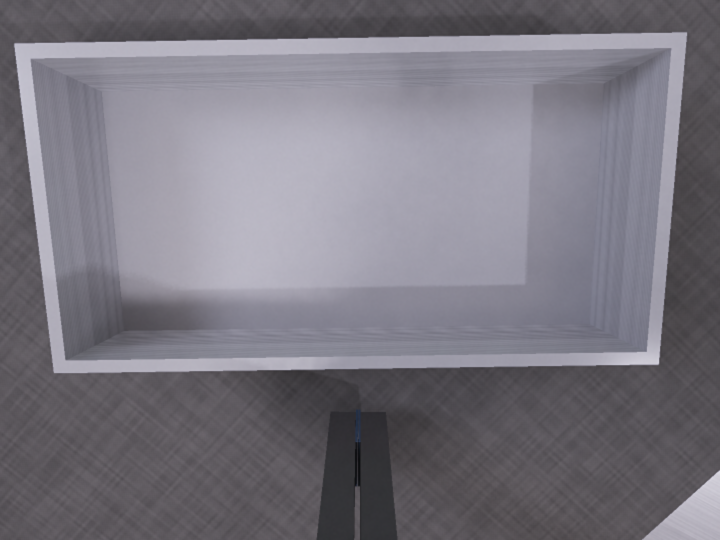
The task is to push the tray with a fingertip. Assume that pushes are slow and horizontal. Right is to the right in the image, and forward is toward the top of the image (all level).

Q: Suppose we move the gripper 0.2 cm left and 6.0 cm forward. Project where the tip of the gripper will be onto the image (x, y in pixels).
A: (352, 277)

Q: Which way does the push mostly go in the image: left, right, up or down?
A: up

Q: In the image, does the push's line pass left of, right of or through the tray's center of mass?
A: Through it

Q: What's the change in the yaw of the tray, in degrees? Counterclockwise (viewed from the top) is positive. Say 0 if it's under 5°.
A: 0

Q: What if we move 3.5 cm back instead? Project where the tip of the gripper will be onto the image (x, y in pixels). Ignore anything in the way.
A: (358, 514)

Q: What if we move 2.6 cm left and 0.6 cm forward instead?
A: (290, 416)
